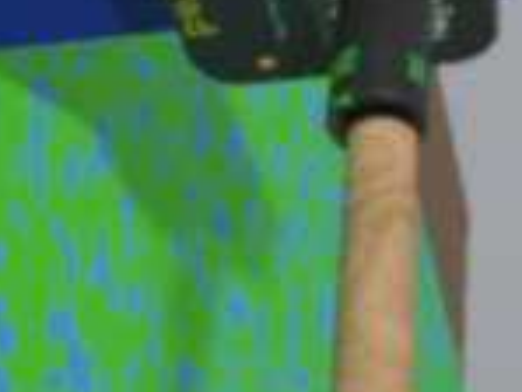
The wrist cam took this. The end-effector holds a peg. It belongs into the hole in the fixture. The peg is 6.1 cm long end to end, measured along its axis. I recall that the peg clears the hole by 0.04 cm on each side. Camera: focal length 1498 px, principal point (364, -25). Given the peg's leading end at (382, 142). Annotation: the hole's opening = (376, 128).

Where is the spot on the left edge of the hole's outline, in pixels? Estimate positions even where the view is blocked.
(337, 126)

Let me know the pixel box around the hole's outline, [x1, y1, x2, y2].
[337, 102, 414, 154]

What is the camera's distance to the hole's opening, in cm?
16.9 cm

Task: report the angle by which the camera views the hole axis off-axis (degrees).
49°

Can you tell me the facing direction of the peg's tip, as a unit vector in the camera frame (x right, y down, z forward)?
[0.04, -0.67, 0.74]

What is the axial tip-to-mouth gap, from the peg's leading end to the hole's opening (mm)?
2 mm

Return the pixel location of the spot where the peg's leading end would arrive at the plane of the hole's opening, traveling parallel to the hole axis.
(382, 130)

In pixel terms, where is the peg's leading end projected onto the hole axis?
(375, 141)

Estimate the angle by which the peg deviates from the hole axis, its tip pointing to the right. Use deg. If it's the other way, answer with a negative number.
-1

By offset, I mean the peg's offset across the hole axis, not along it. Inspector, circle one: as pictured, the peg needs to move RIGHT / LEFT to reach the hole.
Left

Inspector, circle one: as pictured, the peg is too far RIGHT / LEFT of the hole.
Right

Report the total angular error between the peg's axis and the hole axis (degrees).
1°
